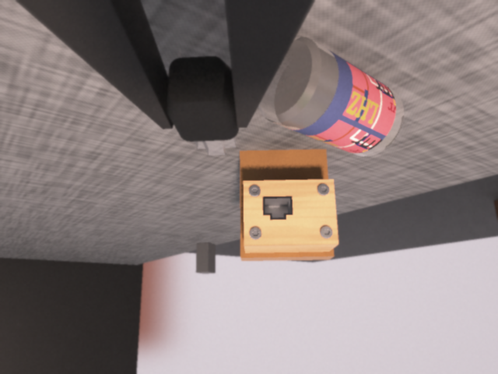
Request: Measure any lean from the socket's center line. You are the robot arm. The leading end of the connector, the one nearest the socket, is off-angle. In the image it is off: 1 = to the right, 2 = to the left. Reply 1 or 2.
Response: 1

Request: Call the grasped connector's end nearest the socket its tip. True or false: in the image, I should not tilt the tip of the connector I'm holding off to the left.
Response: False

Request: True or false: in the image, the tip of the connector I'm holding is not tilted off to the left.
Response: True

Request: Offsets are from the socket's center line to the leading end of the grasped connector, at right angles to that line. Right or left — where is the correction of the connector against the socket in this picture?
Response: Right

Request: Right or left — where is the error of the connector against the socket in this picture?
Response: Left

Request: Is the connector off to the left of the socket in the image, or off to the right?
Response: It's off to the left.

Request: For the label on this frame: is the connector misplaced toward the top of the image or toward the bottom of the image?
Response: Top

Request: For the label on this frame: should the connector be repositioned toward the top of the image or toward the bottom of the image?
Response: Bottom
